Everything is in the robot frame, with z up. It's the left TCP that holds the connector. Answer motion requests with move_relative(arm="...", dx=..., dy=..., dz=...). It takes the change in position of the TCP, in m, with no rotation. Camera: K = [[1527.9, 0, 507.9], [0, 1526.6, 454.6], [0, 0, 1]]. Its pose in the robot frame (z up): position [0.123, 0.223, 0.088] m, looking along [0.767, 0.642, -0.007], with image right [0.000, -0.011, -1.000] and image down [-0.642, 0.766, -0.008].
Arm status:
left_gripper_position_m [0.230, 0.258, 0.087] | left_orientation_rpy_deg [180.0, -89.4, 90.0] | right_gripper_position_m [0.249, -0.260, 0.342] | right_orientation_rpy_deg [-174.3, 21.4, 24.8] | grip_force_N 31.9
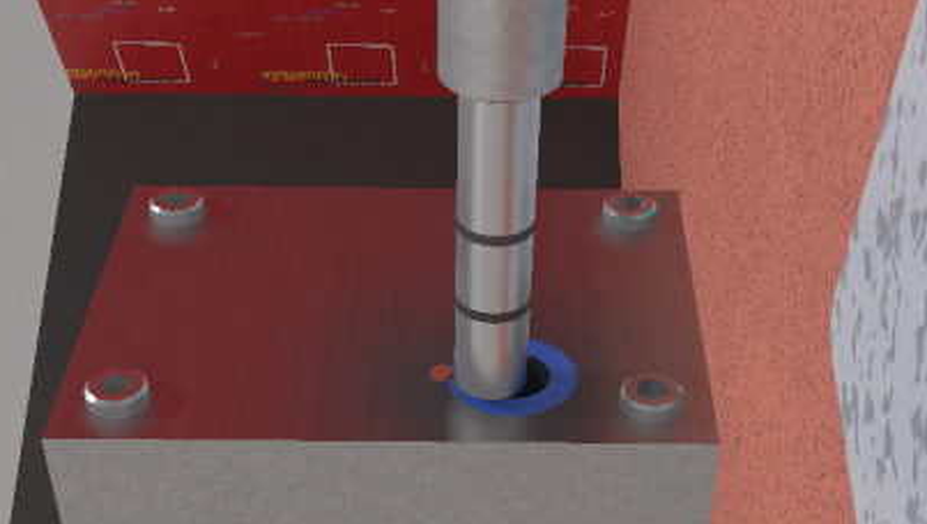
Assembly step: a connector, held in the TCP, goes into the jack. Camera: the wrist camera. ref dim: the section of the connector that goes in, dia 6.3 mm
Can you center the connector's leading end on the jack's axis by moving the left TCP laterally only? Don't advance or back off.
move_relative(arm="left", dx=0.002, dy=0.000, dz=-0.002)
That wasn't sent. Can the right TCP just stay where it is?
move_relative(arm="right", dx=0.000, dy=0.000, dz=0.000)
